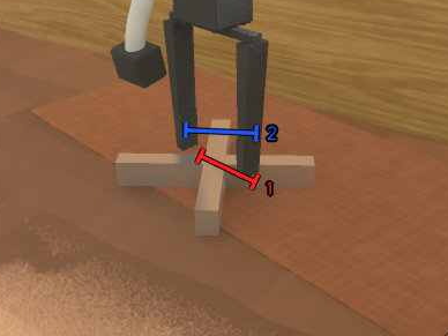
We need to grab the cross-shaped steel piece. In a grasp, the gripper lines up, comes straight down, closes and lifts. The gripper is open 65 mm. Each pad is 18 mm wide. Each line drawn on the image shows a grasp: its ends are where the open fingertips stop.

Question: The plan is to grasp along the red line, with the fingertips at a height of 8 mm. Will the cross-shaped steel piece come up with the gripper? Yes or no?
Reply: No
